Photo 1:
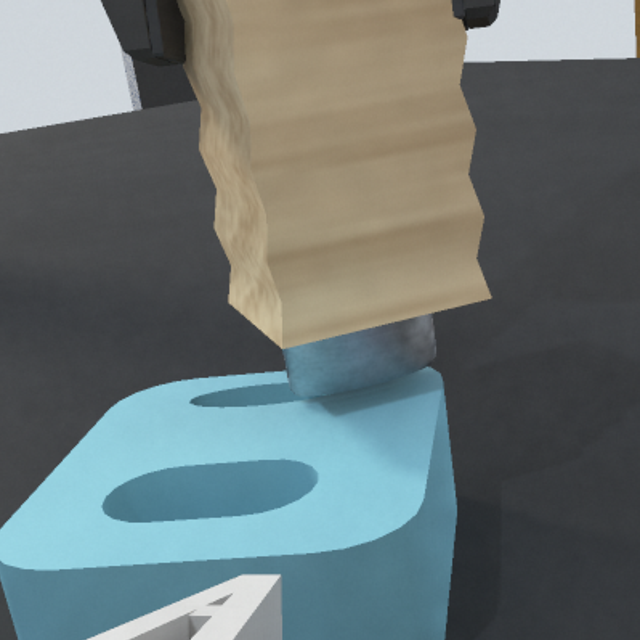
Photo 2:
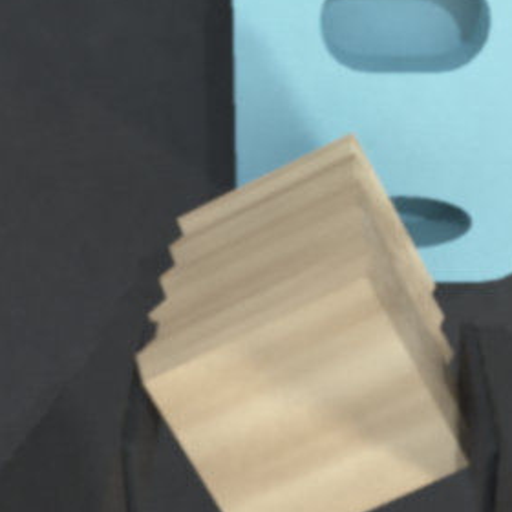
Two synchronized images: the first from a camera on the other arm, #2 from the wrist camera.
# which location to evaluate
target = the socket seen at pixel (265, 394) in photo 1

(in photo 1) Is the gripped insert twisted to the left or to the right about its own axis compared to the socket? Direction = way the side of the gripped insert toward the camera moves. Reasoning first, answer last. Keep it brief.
Across its leading end, its midline runs from [296, 394] to [430, 359]
Matched to the socket, that would run from [294, 382] to [437, 370]
So it's rolled about 28° to the right
=> right

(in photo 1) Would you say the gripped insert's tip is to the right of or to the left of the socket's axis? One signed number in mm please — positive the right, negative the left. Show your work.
Leading end at [365, 376], socket at [265, 394]
Gap along the axis ≈ 1.6 mm
Pushed straight in, it lands at [366, 386]
Its miss has a component of 101.3 px to the right
Scale that way ≈ 6.3 px/mm
Offset = 101.3 / 6.3 = 16.1 mm
=> 16.1

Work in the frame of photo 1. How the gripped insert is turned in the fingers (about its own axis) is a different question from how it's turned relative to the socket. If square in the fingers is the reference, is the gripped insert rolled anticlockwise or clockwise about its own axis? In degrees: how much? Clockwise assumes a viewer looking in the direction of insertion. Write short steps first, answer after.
Across its leading end, its midline runs from [296, 394] to [430, 359]
Square in the fingers, that would run from [294, 382] to [437, 370]
So it's rolled about 28° anticlockwise
=> anticlockwise, 28°

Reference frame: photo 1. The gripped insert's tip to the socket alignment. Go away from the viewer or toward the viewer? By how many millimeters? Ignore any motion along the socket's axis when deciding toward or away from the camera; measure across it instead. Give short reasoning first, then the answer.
Photo 1: leading end at [365, 376], socket at [265, 394]
Photo 2: leading end at [306, 225], socket at [400, 222]
Let g be the gap along the axis, d the offset away from photo 1's camera, and s the offset to the right in photo 1
s ≈ 16.1 mm
In photo 1 it looks 0.2 mm out along the axis: 0.95 g + 0.32 d - 0.01 s = 0.2
In photo 2 it looks -2.6 mm out along the axis: 0.38 g + 0.92 d + 0.01 s = -2.6
Solving: g = 1.6 mm, d = -3.7 mm
=> away, 3.7 mm

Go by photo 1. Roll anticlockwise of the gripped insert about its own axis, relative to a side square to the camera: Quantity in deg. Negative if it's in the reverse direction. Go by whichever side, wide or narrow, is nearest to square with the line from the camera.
18

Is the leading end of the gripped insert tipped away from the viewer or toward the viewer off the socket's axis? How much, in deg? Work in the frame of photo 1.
away, 1°
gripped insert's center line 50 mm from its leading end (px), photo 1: [316, 39]
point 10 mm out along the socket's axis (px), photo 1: [254, 334]
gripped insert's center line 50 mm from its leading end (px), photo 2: [307, 360]
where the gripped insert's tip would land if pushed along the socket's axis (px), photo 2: [306, 221]

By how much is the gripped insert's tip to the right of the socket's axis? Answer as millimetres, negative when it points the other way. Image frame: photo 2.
-16.4
